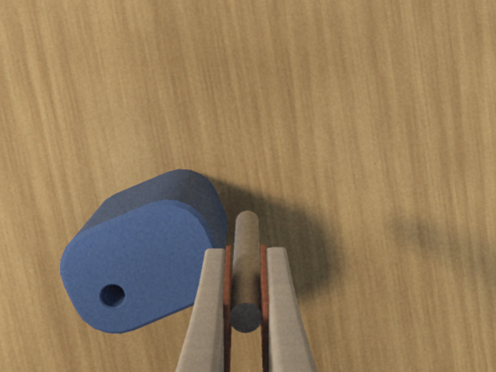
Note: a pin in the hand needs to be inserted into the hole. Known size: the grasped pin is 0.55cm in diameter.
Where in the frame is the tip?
[247, 221]
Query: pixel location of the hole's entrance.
[112, 296]
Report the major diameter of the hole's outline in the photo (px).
24 px
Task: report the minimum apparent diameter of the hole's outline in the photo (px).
22 px
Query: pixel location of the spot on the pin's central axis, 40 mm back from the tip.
[246, 294]
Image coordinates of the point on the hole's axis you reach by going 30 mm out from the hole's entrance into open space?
[84, 352]
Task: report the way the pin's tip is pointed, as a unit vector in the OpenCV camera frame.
[-0.05, -0.17, 0.98]
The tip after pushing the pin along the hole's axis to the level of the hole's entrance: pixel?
[247, 210]
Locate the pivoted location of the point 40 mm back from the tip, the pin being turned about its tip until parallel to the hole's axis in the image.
[246, 284]
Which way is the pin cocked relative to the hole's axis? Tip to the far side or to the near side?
near side
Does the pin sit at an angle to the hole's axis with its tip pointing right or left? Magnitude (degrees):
left, 1°
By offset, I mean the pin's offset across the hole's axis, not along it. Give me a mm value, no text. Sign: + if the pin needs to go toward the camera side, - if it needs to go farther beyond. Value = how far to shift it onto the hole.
-32
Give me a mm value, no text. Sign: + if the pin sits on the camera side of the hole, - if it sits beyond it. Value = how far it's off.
32
